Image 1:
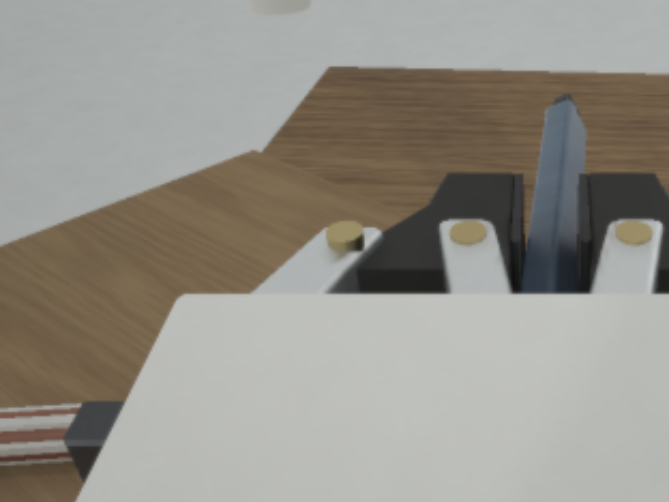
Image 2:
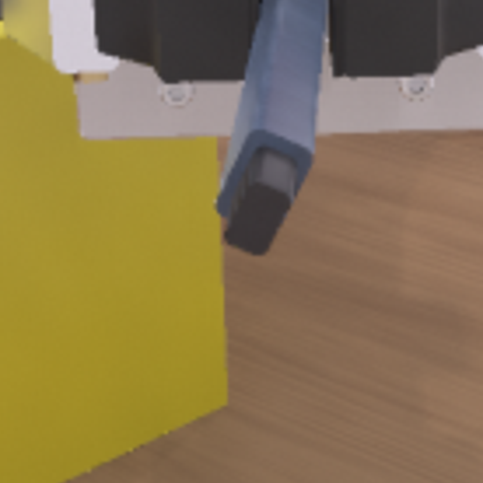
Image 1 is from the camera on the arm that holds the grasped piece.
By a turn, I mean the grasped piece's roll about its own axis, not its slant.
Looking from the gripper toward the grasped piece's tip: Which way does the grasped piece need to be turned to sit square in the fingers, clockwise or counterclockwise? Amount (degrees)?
25.3° clockwise

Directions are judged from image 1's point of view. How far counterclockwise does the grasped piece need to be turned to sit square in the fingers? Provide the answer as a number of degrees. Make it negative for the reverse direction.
-25.3

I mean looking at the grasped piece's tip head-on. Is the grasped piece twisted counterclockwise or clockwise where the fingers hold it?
Clockwise

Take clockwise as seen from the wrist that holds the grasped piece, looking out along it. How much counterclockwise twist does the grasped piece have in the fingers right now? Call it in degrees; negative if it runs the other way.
+25.3
